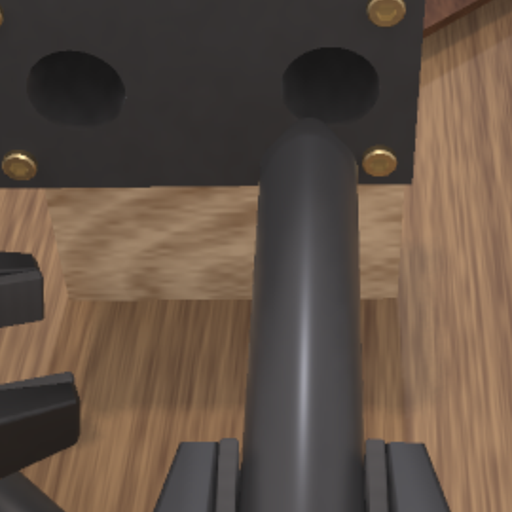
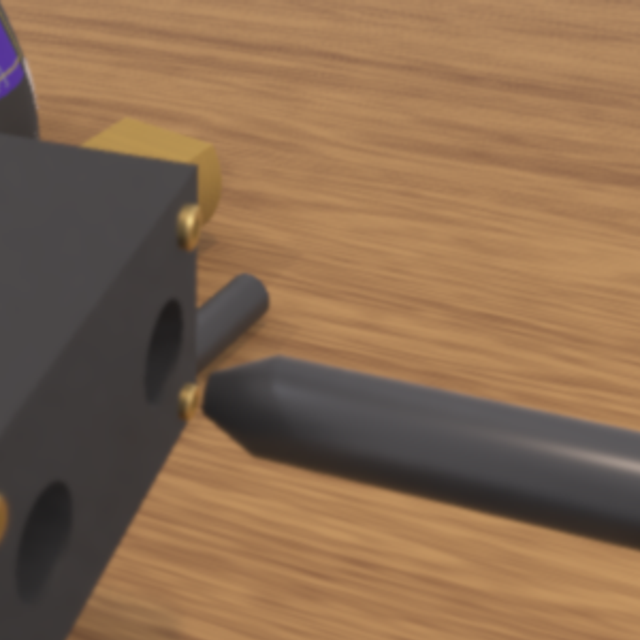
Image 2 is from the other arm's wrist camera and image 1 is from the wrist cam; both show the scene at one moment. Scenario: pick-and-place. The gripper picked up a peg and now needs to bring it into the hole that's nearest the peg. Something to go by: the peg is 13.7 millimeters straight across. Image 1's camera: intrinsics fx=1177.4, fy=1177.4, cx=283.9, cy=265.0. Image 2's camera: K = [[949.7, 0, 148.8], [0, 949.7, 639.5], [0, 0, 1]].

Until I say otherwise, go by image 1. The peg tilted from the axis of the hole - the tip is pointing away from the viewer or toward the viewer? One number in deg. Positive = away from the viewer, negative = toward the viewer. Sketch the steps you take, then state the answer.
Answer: If it were straight, the peg would be seen about 39° from end-on
It's seen about 39° from end-on
Its back end leans 39 - 39 = 0°
Final answer: 0
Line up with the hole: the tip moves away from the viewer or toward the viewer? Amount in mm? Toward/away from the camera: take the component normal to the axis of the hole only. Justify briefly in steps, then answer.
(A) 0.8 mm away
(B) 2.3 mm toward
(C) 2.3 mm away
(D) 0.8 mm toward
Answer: Image 1: tip at (309, 133), hole at (330, 88)
Image 2: tip at (208, 393), hole at (164, 354)
Let g be the gap along the axis, d the offset away from image 1's camera, and s the offset to the right in image 1
s ≈ -3.2 mm
In image 1 it looks 6.4 mm out along the axis: 0.6 g + 0.8 d + 0.01 s = 6.4
In image 2 it looks 6.9 mm out along the axis: 0.95 g + 0.18 d + 0.24 s = 6.9
Solving: g = 7.6 mm, d = 2.3 mm
Final answer: B
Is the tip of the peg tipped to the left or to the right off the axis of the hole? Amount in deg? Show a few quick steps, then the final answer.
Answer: Tip at (309, 133)
50 mm back along its center line: (304, 405)
If it were straight, that would be at (310, 405)
The difference has a component of 6.8 px to the left
At about 8.63 px/mm, that's 6.8 / 8.63 = 0.8 mm
Its back end leans asin(0.8 / 50) = 1° that way, so its tip points to the right
Final answer: 1° right
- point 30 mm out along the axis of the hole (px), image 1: (333, 227)
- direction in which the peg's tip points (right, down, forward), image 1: [0.03, -0.71, 0.70]
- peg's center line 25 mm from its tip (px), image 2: (392, 435)
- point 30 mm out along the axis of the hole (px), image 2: (382, 400)
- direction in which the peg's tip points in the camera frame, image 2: [-0.92, -0.28, 0.26]
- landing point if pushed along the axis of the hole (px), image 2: (156, 382)
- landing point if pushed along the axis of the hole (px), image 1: (309, 101)
